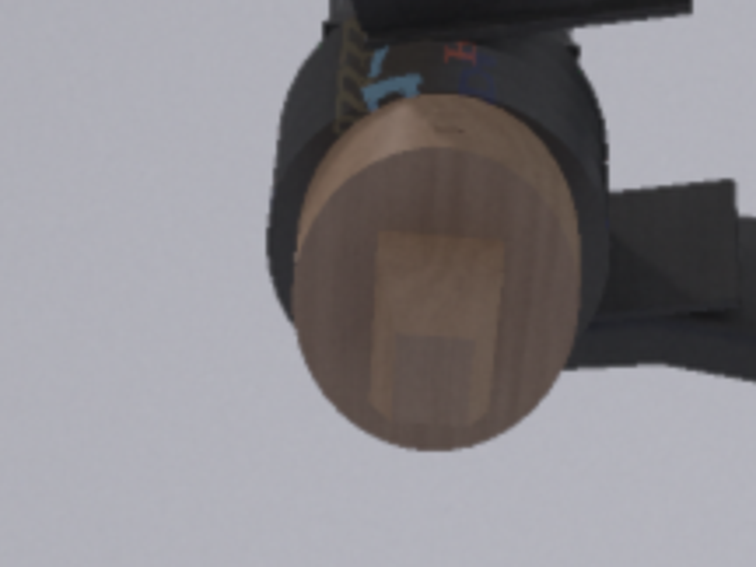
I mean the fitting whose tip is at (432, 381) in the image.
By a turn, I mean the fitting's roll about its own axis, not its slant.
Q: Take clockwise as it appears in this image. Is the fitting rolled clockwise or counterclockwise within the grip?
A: clockwise
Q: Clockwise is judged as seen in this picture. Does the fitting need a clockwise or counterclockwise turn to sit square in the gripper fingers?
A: counterclockwise
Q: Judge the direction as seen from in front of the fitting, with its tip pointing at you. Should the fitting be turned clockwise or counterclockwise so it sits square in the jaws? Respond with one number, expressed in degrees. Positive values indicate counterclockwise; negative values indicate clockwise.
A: 15.5
